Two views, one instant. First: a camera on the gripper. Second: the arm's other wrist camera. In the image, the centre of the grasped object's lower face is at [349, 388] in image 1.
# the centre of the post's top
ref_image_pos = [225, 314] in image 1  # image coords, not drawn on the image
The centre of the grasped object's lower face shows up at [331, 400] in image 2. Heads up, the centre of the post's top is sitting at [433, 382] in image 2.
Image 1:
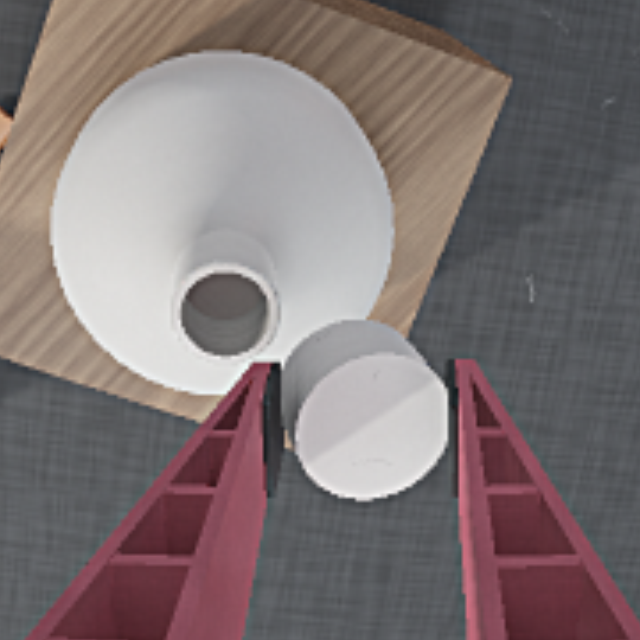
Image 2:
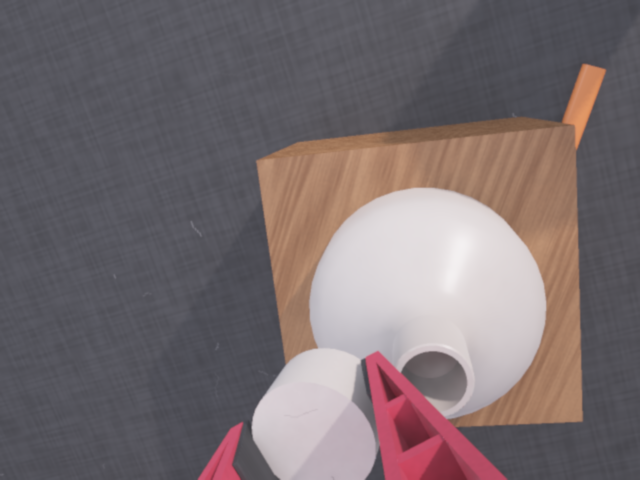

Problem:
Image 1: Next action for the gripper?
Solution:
Swing the grasped object's back end 9° left and 3° to the near side, pivoting on its leading end. Shift the grasped object 15.8 mm left and 10.7 mm to the near side. Then guide it straight on.
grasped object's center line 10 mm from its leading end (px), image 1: [369, 419]
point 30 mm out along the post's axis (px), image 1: [229, 400]
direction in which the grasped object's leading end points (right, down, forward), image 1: [-0.30, -0.24, 0.92]
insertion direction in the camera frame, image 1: [-0.15, -0.23, 0.96]
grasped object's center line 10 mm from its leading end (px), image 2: [316, 430]
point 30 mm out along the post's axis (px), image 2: [444, 474]
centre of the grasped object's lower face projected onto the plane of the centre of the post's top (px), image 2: [336, 378]
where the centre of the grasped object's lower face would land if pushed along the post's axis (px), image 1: [342, 364]
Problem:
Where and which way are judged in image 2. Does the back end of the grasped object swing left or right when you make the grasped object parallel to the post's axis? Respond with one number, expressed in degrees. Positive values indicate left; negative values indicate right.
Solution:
-9
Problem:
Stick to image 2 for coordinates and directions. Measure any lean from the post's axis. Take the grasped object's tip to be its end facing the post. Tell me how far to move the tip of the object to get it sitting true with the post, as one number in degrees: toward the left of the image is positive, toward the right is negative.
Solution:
9°
